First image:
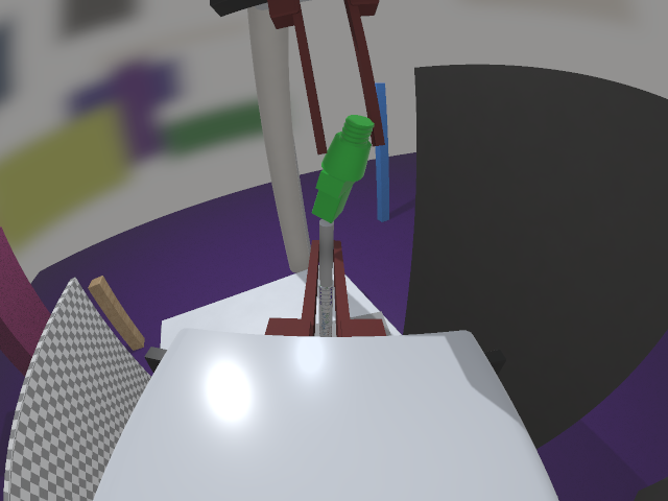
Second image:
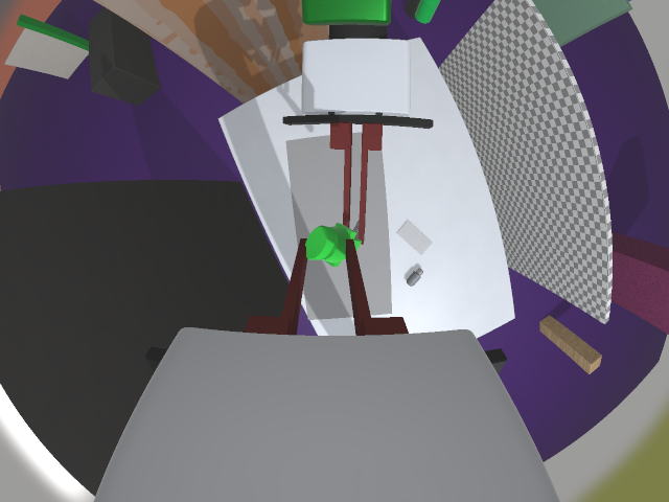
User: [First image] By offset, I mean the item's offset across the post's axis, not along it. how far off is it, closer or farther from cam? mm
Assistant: closer, 3.7 mm
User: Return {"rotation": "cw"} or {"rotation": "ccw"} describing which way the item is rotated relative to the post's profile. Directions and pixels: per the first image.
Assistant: {"rotation": "cw"}
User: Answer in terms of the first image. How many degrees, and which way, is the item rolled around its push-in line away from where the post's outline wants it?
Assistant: 24° clockwise.
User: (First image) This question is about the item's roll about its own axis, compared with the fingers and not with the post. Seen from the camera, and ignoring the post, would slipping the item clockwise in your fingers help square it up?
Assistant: No
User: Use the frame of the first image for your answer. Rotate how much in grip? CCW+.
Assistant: +30°
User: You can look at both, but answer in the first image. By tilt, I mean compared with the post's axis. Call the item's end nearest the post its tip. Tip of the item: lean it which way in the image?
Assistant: Right
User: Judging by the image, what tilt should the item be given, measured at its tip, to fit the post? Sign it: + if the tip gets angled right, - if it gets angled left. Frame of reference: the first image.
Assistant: 15°
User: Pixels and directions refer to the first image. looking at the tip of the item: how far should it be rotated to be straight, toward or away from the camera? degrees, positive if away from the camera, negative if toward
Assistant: -14°
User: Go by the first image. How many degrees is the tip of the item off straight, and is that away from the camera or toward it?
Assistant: 14°, away from the camera
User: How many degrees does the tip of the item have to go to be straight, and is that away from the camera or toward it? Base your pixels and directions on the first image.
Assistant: 14°, toward the camera
